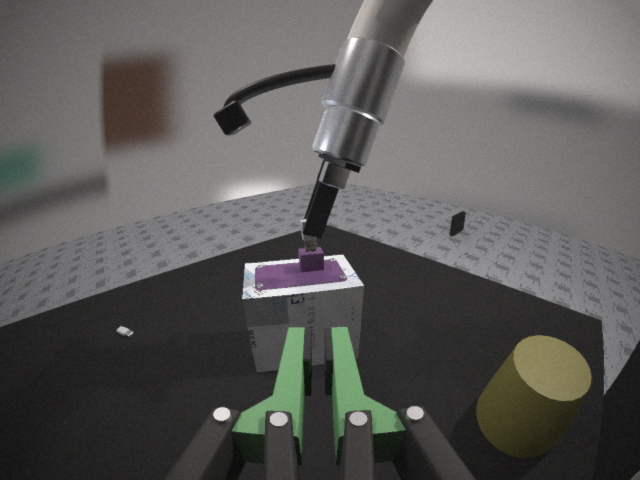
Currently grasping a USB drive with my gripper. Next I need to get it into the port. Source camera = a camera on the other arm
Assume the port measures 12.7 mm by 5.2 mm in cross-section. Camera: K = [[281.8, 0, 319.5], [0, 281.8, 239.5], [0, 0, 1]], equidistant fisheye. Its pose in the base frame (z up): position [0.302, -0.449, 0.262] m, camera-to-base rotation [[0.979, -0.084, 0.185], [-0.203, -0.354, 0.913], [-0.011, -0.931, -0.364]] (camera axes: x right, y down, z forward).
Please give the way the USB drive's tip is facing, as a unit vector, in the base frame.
[0.11, -0.02, -0.99]
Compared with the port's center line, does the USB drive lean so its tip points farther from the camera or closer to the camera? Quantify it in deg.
0°
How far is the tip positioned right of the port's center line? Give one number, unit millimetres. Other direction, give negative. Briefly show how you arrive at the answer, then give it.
Tip at [311, 249], port at [310, 250]
Gap along the axis ≈ 12.2 mm
Pushed straight in, it lands at [311, 259]
Its miss has a component of 0.4 px right
Scale that way ≈ 0.9 px/mm
Offset = 0.4 / 0.9 = 0.4 mm
Answer: +0.4
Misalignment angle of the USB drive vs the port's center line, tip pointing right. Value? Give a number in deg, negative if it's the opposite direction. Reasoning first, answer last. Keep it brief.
Tip at [311, 249]
10 mm back along its center line: [309, 240]
If it were straight, that would be at [310, 240]
The difference has a component of 1.1 px left
At about 0.96 px/mm, that's 1.1 / 0.96 = 1.1 mm
Its back end leans asin(1.1 / 10) = 6° that way, so its tip points right
Answer: +6
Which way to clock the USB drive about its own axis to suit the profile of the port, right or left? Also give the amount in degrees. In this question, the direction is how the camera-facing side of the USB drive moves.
Can't tell exactly from this view: probably between 37° left and 5° right. A closer look or another angle would help.
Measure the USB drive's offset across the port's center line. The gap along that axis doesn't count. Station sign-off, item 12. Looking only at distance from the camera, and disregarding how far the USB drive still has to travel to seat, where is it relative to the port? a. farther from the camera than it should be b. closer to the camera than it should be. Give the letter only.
b
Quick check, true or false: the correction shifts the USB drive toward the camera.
False
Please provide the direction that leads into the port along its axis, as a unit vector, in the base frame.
[0.00, 0.00, -1.00]
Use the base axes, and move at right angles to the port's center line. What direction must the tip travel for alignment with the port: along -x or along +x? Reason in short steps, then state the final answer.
Move right ≈ -0.4 mm, along [0.99, -0.16, 0.00]
Move farther from the camera ≈ 24.4 mm, along [0.16, 0.99, 0.00]
x: -0.4 × 0.99 + 24.4 × 0.16 = 3.5 mm
Answer: +x
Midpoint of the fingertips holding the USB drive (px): [310, 234]
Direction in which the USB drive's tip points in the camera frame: [0.12, 0.92, 0.36]
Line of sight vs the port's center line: 67°
